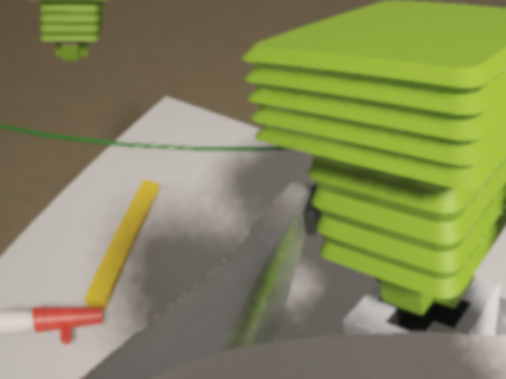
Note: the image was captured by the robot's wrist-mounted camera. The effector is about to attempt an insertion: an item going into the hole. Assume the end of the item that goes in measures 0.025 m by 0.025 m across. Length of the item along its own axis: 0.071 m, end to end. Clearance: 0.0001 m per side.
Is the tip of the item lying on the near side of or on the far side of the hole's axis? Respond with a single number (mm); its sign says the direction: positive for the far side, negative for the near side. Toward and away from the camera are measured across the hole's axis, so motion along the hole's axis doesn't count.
-2.9

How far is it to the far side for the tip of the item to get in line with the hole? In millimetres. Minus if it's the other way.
+2.9

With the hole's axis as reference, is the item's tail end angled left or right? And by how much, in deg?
0 degrees

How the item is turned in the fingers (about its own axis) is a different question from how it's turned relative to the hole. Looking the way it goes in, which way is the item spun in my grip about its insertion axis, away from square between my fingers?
Clockwise

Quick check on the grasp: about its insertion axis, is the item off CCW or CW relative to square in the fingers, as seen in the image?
CW

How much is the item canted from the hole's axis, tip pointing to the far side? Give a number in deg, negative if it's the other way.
0
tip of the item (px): (424, 282)
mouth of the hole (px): (424, 302)
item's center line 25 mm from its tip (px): (422, 206)
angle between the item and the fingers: 88 degrees
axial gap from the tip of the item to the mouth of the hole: 10.4 mm
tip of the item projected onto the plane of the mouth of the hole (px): (424, 308)
